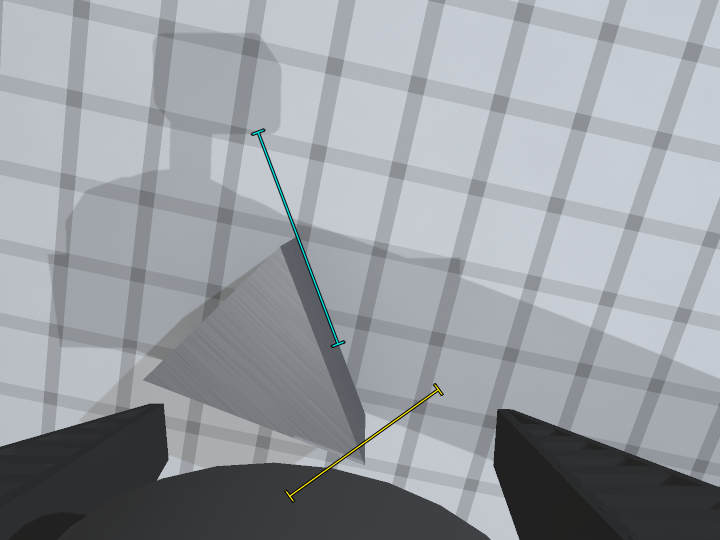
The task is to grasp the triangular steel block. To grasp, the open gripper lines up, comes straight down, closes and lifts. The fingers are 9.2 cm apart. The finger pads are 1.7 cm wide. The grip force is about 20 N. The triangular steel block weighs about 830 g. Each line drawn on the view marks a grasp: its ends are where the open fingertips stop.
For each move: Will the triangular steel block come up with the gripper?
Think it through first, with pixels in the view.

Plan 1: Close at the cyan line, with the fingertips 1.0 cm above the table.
Open fingertips: [258, 132] and [338, 344]
Way in: a finger hits the triangular steel block at [310, 377].
Answer: No
